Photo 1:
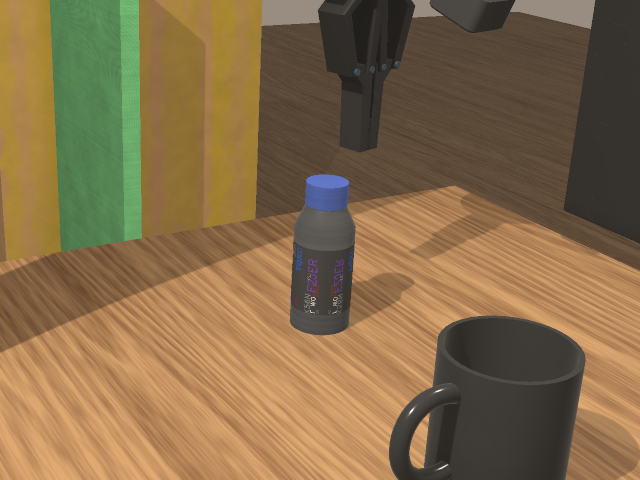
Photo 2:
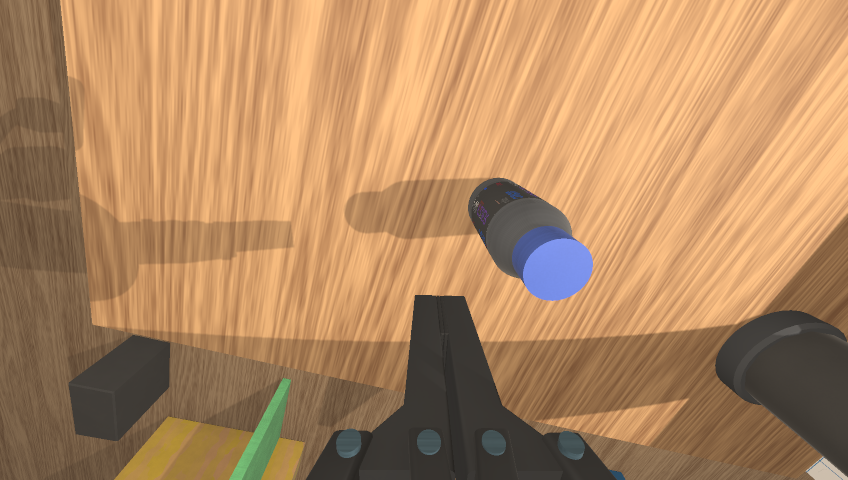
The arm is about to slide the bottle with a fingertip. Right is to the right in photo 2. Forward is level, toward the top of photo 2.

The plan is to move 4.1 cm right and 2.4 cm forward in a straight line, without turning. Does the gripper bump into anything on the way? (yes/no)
no
